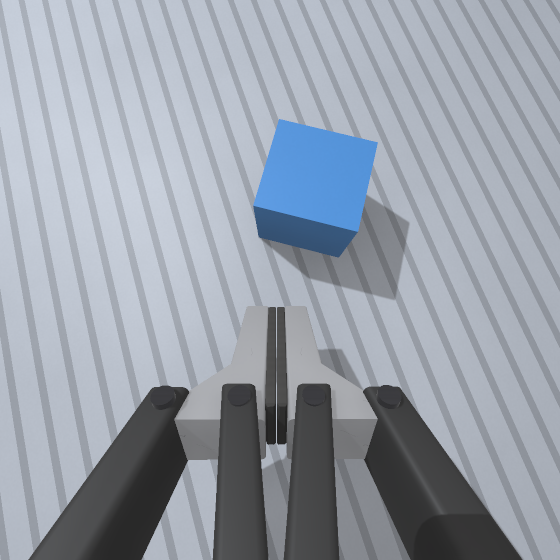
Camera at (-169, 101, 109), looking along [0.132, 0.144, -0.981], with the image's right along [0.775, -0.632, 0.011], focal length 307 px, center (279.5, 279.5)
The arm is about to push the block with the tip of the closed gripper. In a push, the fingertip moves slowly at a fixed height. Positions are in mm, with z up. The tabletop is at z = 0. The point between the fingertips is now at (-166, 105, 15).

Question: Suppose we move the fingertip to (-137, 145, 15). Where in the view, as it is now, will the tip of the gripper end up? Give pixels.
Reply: (268, 176)

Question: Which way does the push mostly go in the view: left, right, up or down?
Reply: up

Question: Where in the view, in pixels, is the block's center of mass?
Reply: (311, 195)

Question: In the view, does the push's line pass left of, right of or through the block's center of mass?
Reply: Left of it

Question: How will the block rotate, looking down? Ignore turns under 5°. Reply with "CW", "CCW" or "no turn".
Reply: CW
